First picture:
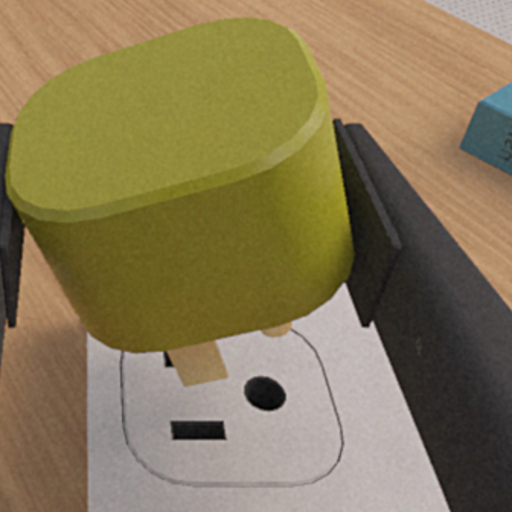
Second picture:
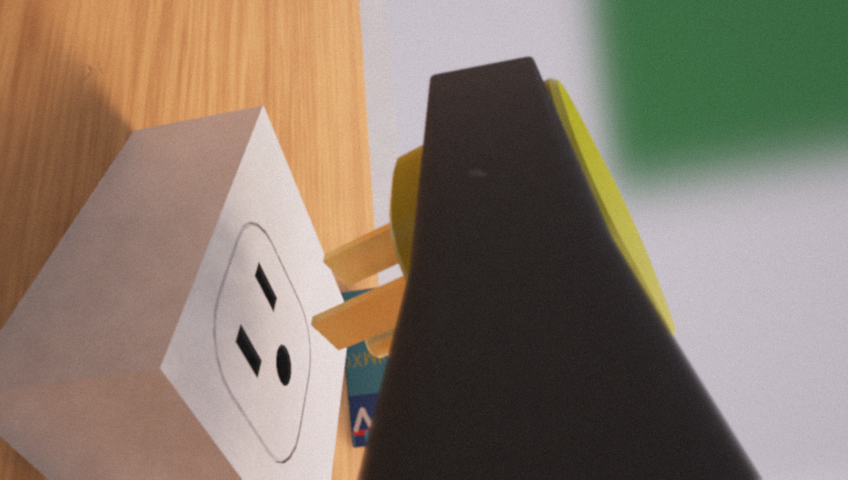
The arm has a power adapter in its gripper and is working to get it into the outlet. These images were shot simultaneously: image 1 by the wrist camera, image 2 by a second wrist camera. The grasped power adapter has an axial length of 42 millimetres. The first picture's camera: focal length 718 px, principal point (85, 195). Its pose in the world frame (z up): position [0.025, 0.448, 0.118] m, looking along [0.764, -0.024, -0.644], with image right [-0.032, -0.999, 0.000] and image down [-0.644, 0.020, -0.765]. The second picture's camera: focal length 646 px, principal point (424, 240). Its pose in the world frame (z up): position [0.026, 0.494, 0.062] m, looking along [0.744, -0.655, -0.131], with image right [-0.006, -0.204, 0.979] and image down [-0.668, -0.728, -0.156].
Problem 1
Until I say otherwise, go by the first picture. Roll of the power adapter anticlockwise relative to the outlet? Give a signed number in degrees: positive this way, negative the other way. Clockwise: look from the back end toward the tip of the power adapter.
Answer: 0
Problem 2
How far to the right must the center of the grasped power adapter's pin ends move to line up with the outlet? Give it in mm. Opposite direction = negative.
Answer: 1
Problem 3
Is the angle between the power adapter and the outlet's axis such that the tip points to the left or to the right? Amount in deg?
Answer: 19° right
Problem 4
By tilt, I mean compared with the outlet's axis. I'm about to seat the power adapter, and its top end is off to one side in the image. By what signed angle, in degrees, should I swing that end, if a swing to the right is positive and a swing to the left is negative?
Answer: 19°
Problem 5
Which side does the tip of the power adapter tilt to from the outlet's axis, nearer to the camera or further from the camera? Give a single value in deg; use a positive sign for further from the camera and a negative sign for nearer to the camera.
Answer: 7
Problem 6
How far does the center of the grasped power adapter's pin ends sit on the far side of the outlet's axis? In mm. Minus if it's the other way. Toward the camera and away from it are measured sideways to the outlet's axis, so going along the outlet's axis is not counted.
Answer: 1
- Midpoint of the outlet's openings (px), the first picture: (226, 393)
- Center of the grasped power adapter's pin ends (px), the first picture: (235, 335)
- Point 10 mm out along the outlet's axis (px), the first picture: (235, 352)
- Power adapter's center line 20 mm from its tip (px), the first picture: (201, 241)
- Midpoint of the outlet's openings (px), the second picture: (270, 340)
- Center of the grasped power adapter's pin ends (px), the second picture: (349, 322)
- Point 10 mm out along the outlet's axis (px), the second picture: (334, 331)
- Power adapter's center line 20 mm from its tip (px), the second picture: (466, 271)
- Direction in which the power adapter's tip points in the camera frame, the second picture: [-0.85, 0.40, 0.35]
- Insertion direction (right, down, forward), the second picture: [-0.98, 0.16, 0.13]
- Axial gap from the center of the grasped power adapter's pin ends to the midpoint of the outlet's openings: 12 mm
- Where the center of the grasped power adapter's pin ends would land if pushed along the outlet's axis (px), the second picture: (272, 333)
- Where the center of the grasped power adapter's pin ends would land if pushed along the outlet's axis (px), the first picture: (224, 385)
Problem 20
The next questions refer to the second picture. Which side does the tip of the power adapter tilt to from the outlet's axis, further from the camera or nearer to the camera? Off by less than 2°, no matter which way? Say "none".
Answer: Further
